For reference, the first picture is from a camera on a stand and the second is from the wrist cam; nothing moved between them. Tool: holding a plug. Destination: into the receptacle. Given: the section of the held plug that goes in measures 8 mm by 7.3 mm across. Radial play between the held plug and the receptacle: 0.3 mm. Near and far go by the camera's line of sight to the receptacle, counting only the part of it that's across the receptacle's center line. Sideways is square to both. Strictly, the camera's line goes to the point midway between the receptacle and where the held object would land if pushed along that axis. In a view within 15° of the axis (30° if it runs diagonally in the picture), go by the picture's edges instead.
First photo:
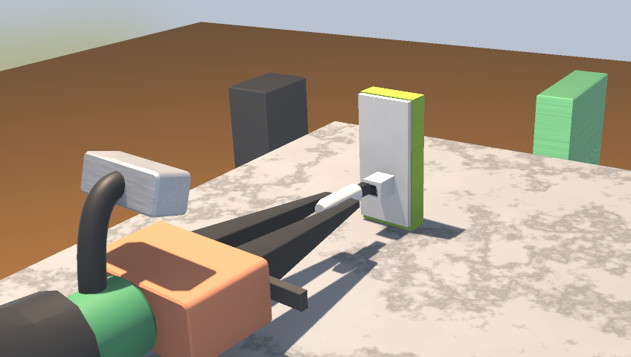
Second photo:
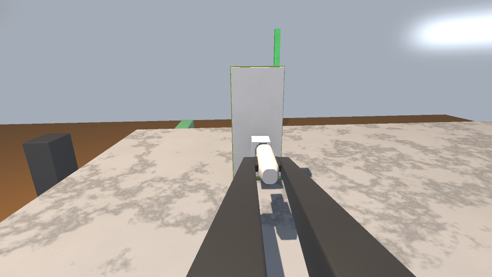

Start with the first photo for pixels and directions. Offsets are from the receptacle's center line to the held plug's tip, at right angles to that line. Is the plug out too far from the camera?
No
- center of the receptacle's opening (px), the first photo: [372, 190]
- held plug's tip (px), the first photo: [365, 187]
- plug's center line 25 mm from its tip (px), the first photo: [344, 198]
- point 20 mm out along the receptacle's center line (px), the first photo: [355, 199]
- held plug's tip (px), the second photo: [262, 147]
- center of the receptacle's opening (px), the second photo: [261, 150]
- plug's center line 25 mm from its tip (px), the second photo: [265, 158]
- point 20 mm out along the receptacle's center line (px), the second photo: [262, 159]
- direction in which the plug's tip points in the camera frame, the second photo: [-0.01, -0.27, 0.96]
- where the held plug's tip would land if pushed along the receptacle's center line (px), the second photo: [262, 144]
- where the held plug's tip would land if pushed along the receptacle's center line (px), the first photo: [372, 183]
